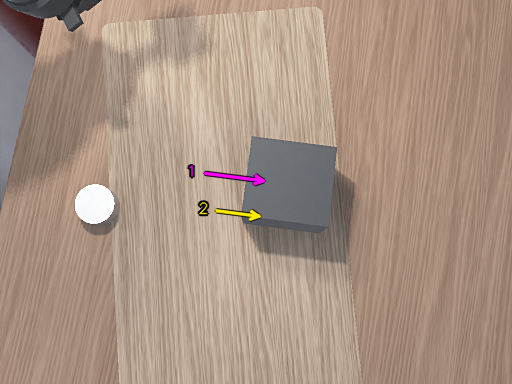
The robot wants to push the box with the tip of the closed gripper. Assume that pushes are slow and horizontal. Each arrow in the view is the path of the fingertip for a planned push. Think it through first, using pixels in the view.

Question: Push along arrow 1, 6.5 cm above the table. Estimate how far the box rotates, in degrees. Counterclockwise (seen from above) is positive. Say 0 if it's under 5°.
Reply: Center of mass: (287, 187)
Path: (205, 173) to (263, 180)
Looking along the push, its line passes 0.1 cm right of the center of mass.
That leaves almost no lever to turn it.
Answer: 0
